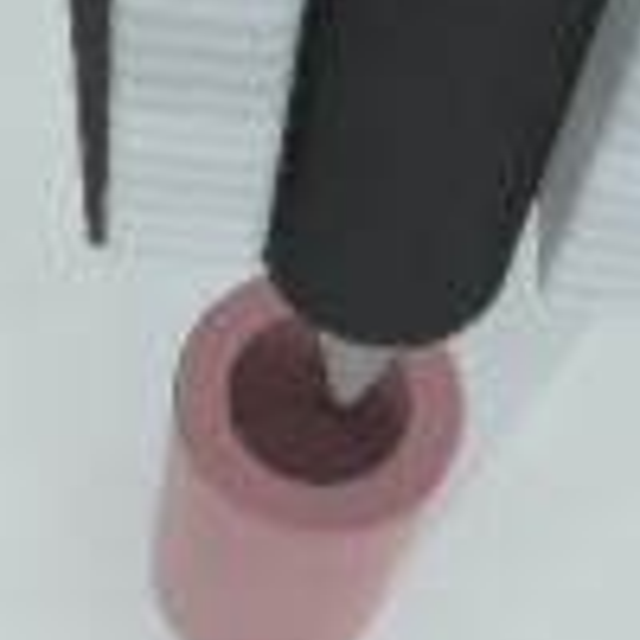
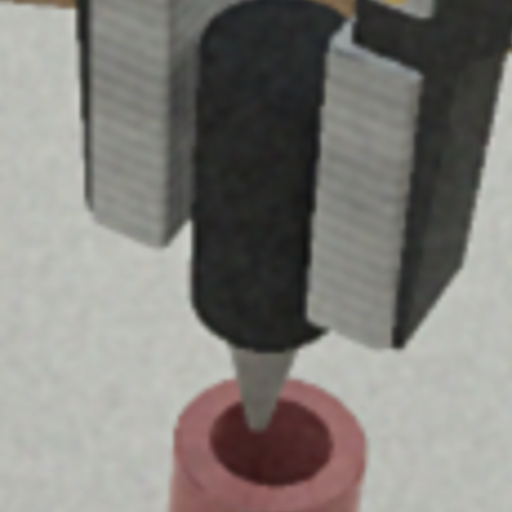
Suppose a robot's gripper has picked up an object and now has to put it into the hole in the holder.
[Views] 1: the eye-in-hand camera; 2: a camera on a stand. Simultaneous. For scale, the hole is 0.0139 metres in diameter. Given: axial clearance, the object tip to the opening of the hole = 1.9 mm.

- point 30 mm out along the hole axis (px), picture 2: (293, 241)
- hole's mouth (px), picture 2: (271, 440)
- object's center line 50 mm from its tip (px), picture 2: (279, 103)
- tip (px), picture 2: (258, 423)
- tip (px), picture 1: (346, 389)
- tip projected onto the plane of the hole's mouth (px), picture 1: (343, 398)
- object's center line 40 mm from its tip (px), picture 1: (426, 71)
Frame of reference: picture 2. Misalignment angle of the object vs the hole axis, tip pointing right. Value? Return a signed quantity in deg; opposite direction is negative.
1
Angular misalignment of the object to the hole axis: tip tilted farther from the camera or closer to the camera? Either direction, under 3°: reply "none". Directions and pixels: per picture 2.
farther
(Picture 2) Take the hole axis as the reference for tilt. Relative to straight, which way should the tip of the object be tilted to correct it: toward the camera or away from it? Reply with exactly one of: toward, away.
toward
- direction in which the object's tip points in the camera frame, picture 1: [-0.05, 0.46, 0.89]
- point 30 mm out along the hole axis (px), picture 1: (375, 219)
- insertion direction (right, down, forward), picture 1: [-0.06, 0.37, 0.93]
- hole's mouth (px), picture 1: (319, 397)
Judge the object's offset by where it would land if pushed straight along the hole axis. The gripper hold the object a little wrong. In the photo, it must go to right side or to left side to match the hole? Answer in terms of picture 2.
Right side
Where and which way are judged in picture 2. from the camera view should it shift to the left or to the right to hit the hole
to the right
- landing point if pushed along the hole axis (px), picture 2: (256, 435)
